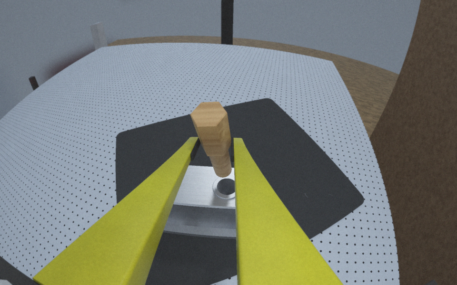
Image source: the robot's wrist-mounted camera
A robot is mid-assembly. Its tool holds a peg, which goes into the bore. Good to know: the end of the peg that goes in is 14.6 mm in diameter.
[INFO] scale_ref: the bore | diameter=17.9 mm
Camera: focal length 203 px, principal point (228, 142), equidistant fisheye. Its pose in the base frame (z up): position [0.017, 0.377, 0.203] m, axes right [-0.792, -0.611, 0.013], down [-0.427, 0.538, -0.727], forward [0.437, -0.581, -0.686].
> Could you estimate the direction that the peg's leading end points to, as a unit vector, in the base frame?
[0.05, -0.24, -0.97]
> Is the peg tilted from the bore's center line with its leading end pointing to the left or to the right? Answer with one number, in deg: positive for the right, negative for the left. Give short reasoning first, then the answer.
Leading end at (223, 169)
50 mm back along its center line: (213, 135)
If it were straight, that would be at (222, 122)
The difference has a component of 8.4 px to the left
At about 1.54 px/mm, that's 8.4 / 1.54 = 5.5 mm
Its top leans asin(5.5 / 50) = 6° that way, so its leading end points to the right
Final answer: 6
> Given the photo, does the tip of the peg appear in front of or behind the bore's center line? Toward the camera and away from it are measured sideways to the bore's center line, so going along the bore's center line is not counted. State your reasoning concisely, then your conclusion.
Leading end at (223, 169), bore at (227, 186)
Gap along the axis ≈ 15.7 mm
Pushed straight in, it lands at (223, 180)
Its miss has a component of 5.8 px away from the viewer
Scale that way ≈ 0.91 px/mm
Offset = 5.8 / 0.91 = 6.4 mm
Final answer: Behind
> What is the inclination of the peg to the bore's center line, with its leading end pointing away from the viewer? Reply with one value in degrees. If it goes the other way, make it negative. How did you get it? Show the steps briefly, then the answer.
If it were straight, the peg would be seen about 39° from end-on
It's seen about 27° from end-on
Its top leans 39 - 27 = 12° toward the viewer, so its leading end points away from the viewer
Final answer: 12
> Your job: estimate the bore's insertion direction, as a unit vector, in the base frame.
[0.00, 0.00, -1.00]
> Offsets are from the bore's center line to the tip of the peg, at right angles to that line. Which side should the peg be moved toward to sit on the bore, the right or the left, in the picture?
right
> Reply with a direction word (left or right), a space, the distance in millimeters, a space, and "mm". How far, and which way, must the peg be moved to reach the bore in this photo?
right 3.4 mm
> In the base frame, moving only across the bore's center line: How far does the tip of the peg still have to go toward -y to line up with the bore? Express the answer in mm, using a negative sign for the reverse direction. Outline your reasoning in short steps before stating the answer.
Move to the right ≈ 3.4 mm, along [-0.79, -0.62, 0.00]
Move away from the viewer ≈ -6.4 mm, along [0.62, -0.79, 0.00]
y: 3.4 × -0.62 + -6.4 × -0.79 = 2.9 mm
Final answer: -2.9
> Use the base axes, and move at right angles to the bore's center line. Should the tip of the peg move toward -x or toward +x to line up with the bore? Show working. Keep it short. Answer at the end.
Move to the right ≈ 3.4 mm, along [-0.79, -0.62, 0.00]
Move away from the viewer ≈ -6.4 mm, along [0.62, -0.79, 0.00]
x: 3.4 × -0.79 + -6.4 × 0.62 = -6.7 mm
Final answer: -x
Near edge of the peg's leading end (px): (223, 177)
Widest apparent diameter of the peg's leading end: 17 px
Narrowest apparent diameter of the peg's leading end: 15 px
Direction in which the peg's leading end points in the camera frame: [0.09, 0.55, 0.83]
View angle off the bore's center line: 34°
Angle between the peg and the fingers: 53°
